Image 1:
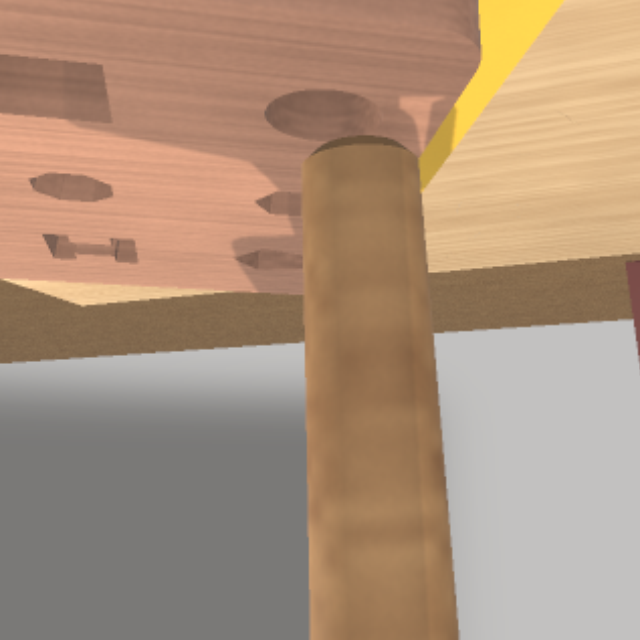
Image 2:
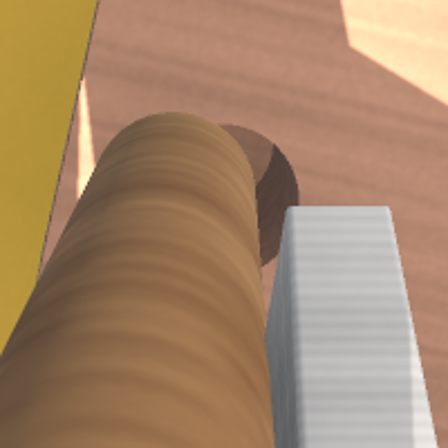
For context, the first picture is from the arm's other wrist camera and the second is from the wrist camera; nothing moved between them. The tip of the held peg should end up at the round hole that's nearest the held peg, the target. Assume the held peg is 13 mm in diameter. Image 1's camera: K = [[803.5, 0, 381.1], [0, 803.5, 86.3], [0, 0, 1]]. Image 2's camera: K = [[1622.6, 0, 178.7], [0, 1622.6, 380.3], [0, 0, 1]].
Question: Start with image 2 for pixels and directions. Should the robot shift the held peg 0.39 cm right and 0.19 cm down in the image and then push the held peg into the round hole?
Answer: No. Tilt the held peg's back end 4 degrees right and 3 degrees down in the image, pivoting on its tip. Then make that move, and push it straight in.
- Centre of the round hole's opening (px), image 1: x=324, y=117
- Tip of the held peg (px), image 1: x=359, y=151
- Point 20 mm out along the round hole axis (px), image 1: x=317, y=297
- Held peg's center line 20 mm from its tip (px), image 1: x=369, y=337
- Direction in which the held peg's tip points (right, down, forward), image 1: [-0.06, -0.90, 0.43]
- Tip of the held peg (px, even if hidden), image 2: x=174, y=190
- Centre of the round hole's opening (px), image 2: x=219, y=203
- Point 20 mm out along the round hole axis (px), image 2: x=235, y=268
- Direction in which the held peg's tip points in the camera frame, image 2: [0.03, -0.29, 0.96]
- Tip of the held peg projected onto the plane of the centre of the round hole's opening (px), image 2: x=172, y=181
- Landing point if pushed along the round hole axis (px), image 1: x=360, y=123
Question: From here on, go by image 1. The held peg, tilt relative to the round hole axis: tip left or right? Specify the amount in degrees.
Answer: Left, 4 degrees
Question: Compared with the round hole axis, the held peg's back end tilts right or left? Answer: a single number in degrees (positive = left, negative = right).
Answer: -4
